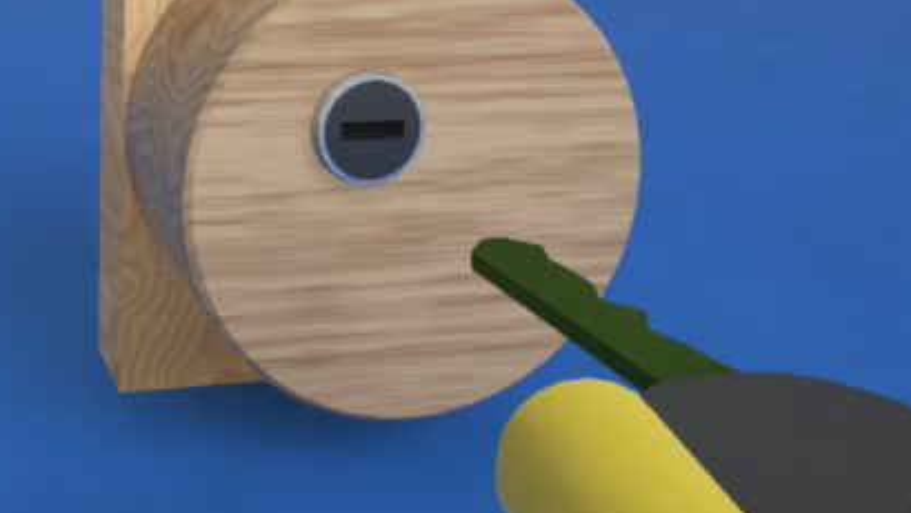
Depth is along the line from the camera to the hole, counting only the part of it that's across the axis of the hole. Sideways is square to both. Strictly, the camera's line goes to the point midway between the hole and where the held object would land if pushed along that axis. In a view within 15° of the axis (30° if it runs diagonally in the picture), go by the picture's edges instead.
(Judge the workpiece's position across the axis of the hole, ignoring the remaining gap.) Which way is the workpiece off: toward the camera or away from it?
Toward the camera, 1.1 mm.
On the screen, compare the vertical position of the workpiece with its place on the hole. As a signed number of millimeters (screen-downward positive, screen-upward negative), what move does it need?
-3.9 mm
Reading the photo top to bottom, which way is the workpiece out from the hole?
Toward the bottom
